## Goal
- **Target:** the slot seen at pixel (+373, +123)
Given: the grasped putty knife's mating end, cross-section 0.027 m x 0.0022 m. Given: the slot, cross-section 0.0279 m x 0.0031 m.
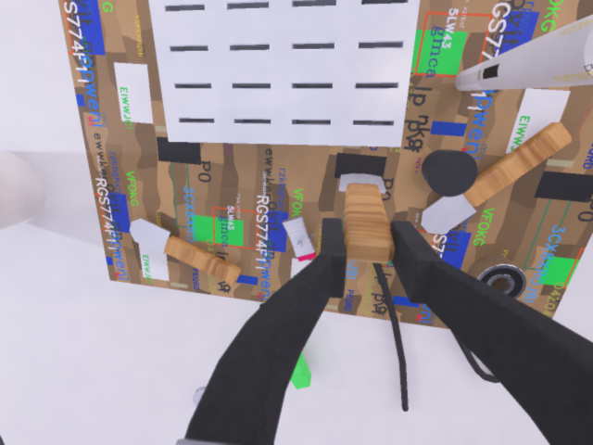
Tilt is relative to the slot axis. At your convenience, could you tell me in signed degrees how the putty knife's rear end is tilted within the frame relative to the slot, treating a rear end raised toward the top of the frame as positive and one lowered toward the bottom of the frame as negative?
-2°
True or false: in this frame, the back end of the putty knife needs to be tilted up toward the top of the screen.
True
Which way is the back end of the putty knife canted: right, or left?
It's canted left.
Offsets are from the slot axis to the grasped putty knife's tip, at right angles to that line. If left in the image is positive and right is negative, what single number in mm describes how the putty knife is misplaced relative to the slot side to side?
+6.7 mm
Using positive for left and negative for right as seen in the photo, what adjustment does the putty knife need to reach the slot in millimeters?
-6.7 mm
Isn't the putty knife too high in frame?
No
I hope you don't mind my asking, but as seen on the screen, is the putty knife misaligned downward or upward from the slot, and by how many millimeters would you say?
Downward, 34.2 mm
